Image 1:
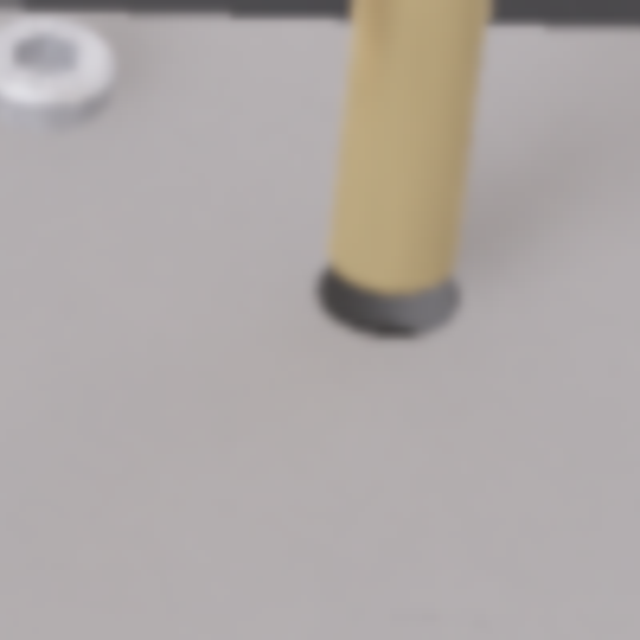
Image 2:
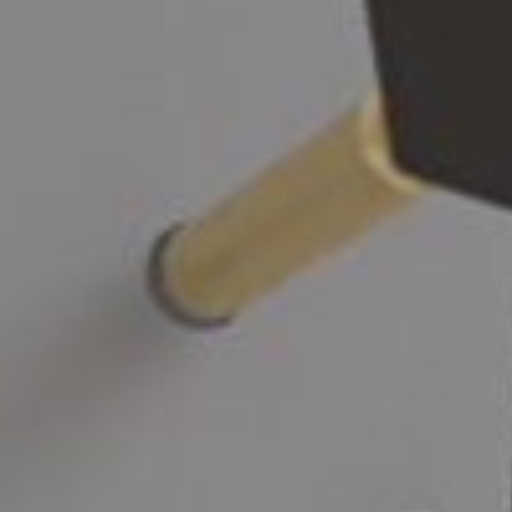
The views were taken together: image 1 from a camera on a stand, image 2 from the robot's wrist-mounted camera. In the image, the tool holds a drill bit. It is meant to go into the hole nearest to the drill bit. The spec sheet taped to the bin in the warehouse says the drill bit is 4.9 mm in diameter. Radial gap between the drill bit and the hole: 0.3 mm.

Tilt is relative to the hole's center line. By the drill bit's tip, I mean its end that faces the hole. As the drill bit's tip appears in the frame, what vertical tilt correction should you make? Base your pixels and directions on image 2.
Tip tilted down
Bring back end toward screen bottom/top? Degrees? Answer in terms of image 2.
Toward screen top, 2°
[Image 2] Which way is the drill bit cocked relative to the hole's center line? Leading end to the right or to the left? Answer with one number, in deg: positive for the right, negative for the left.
1
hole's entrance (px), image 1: [388, 294]
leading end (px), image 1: [391, 264]
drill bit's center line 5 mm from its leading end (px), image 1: [404, 150]
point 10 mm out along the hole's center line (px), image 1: [412, 72]
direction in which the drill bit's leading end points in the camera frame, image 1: [-0.04, 0.71, 0.70]
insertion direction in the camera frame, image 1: [-0.03, 0.69, 0.73]
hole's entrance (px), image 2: [198, 275]
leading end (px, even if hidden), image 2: [207, 271]
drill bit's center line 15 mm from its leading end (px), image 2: [323, 194]
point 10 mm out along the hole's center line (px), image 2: [275, 219]
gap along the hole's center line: 1.3 mm
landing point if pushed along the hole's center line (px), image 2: [197, 278]
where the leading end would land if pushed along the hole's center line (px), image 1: [388, 292]
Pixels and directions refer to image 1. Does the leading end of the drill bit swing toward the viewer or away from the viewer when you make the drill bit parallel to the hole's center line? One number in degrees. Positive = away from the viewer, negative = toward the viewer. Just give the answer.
2
